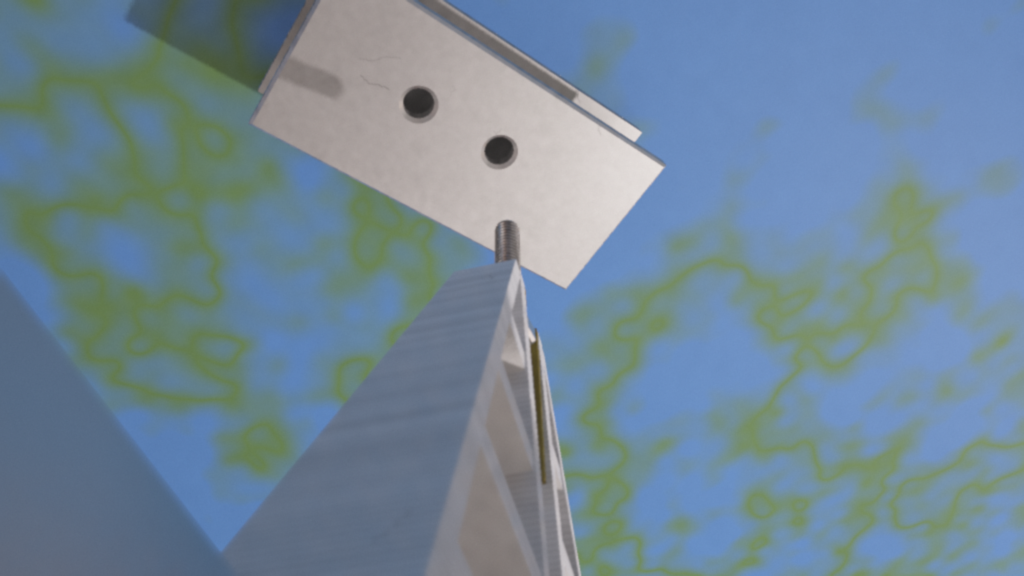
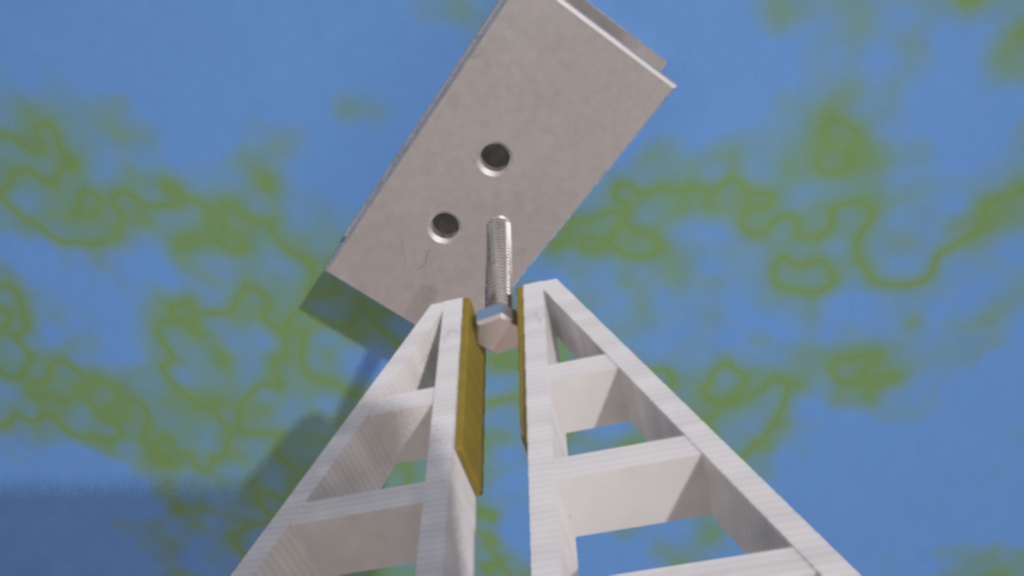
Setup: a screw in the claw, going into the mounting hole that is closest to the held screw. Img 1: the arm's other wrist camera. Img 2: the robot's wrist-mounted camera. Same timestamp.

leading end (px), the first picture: (507, 229)
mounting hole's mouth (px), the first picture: (499, 152)
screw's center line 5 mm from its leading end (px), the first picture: (507, 253)
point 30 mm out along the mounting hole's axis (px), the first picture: (541, 267)
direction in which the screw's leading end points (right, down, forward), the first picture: [-0.01, -0.61, 0.79]
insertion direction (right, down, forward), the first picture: [-0.16, -0.54, 0.82]
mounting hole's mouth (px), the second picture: (494, 158)
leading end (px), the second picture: (499, 225)
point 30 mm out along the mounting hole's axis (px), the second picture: (471, 258)
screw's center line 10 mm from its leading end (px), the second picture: (498, 276)
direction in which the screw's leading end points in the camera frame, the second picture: [-0.01, -0.61, 0.79]
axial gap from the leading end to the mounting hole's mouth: 17.9 mm
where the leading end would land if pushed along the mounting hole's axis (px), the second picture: (508, 171)
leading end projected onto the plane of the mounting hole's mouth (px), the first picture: (487, 166)
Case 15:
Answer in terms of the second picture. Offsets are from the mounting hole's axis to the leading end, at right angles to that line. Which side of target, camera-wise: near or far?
Far.
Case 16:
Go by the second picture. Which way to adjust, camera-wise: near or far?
Near.
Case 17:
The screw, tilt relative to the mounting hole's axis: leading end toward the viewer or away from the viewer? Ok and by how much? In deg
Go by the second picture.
7° toward
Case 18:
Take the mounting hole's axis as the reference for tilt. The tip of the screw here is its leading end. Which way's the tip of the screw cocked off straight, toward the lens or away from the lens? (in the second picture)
Toward
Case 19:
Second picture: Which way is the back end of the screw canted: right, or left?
It's canted right.
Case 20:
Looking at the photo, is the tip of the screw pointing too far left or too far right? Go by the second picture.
It's pointing too far left.
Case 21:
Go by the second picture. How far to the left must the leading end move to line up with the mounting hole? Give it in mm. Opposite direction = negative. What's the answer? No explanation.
+2.2
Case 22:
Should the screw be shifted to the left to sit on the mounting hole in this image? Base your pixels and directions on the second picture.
Yes
